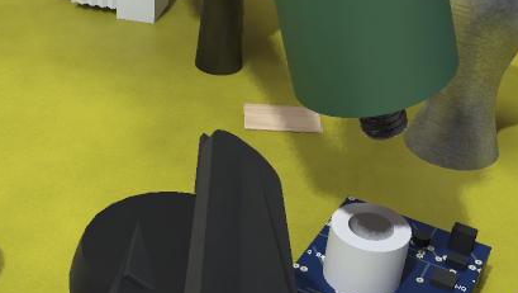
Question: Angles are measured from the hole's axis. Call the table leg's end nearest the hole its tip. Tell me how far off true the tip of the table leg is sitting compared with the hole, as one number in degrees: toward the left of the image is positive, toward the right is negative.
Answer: -18.0°
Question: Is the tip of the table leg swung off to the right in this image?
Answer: Yes.
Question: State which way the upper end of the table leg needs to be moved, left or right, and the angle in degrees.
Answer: Right, 18.0 degrees
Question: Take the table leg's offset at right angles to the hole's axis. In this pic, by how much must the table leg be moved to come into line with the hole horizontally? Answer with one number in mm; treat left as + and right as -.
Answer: -1.4 mm
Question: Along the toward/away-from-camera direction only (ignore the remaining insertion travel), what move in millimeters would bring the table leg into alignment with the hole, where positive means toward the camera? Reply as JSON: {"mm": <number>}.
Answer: {"mm": -6.8}
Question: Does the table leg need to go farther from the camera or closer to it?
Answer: Farther from the camera, by 6.8 mm.
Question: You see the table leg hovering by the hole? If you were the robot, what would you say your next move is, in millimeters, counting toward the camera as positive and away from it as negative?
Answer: -6.8 mm
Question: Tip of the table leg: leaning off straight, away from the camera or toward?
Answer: Away
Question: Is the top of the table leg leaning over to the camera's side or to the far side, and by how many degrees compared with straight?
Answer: To the camera's side, 6.0 degrees.
